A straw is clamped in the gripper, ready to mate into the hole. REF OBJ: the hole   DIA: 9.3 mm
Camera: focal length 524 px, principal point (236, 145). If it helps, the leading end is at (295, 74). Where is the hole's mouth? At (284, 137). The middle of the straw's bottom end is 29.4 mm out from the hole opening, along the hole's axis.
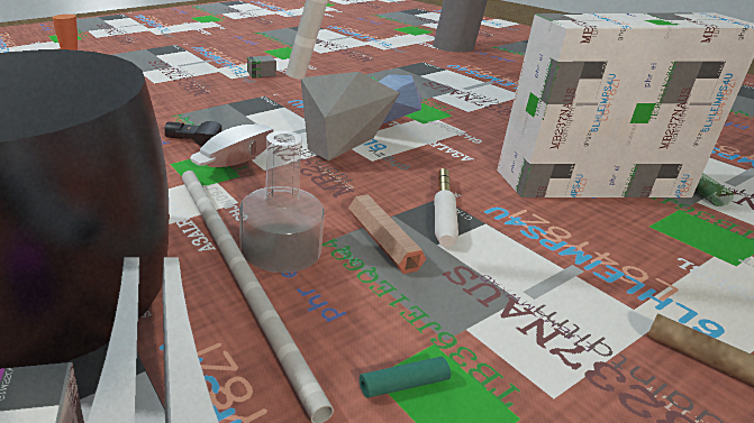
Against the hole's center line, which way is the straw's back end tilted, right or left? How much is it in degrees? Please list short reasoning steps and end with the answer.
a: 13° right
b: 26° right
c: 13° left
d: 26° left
Leading end at (295, 74)
20 mm back along its center line: (309, 27)
If it were straight, that would be at (297, 25)
The difference has a component of 11.7 px right
At about 2.6 px/mm, that's 11.7 / 2.6 = 4.5 mm
Its back end leans asin(4.5 / 20) = 13° that way, so its leading end points left
Answer: a
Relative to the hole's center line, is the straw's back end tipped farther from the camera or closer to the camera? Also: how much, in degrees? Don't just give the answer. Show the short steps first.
Leading end at (295, 74)
20 mm back along its center line: (309, 27)
If it were straight, that would be at (297, 25)
The difference has a component of 0.5 px closer to the camera
At about 0.62 px/mm, that's 0.5 / 0.62 = 0.8 mm
Its back end leans asin(0.8 / 20) = 2° that way, so its leading end points farther from the camera
Answer: 2° closer
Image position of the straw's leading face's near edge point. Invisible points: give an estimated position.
(295, 78)
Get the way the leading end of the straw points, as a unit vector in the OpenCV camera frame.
[-0.21, 0.85, 0.49]
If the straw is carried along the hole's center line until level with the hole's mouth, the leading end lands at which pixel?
(292, 140)
